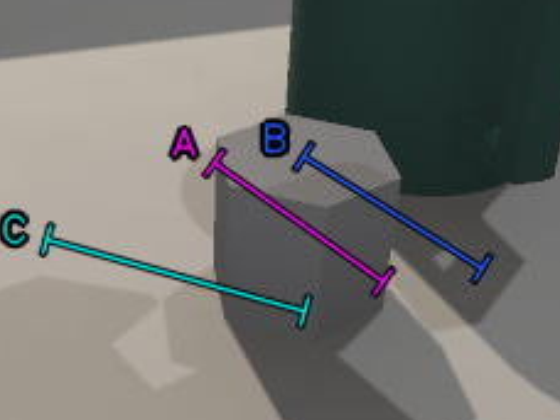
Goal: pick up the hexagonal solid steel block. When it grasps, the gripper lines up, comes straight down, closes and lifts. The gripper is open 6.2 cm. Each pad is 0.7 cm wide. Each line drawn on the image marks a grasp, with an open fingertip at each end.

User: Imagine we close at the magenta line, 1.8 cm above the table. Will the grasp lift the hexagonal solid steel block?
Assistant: Yes
